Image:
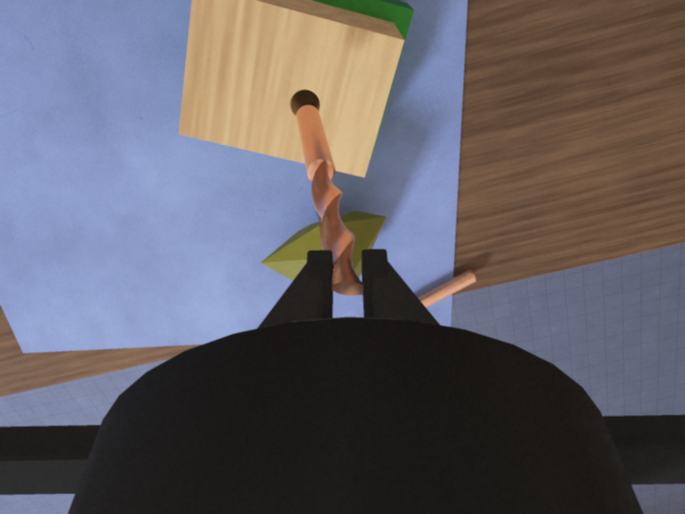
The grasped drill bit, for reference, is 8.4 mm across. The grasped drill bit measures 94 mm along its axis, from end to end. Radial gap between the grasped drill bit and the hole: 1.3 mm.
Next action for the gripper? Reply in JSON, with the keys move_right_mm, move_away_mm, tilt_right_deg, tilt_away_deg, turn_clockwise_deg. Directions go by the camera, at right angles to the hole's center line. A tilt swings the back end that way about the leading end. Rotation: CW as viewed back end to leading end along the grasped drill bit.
{"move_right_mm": -1.6, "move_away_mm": 0.7, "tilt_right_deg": -10, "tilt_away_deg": -5, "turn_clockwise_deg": 0}

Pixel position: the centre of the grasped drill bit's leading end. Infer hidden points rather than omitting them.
(307, 115)

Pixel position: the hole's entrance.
(305, 104)

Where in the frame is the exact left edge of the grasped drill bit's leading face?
(298, 114)

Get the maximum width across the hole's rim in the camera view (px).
30 px

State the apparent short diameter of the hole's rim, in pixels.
28 px

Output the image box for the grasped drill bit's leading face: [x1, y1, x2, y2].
[298, 106, 317, 124]

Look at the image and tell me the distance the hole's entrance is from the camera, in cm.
21.2 cm

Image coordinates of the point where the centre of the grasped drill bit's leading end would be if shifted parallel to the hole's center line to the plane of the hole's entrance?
(309, 103)

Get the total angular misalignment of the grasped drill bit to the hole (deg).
11 degrees
